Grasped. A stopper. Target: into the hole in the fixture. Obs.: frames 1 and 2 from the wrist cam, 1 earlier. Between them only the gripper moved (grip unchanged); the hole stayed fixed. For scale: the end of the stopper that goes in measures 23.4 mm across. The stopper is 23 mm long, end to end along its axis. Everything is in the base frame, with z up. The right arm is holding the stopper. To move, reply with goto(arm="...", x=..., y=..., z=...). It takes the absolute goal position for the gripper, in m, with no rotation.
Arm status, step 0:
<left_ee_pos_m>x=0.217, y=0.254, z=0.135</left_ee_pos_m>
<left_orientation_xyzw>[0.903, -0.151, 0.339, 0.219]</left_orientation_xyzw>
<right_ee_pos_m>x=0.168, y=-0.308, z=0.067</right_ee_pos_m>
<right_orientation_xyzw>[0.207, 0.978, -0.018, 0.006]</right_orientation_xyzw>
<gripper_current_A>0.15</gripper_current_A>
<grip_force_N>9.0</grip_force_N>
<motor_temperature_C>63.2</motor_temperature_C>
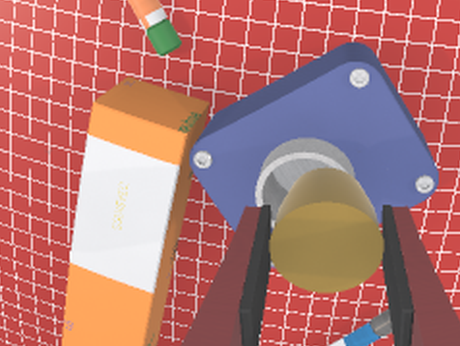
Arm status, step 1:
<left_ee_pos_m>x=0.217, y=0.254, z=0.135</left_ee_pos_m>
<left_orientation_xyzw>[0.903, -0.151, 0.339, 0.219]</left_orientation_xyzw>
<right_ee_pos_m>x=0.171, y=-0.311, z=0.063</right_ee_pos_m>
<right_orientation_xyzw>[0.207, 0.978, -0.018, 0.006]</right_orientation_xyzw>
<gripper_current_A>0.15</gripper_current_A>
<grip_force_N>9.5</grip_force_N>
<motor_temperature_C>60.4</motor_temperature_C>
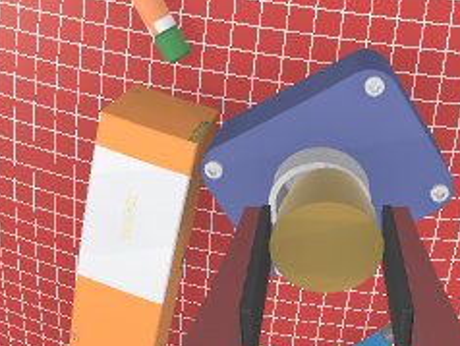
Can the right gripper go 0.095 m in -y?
goto(arm="right", x=0.171, y=-0.406, z=0.063)

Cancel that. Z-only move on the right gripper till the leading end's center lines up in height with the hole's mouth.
goto(arm="right", x=0.171, y=-0.311, z=0.056)
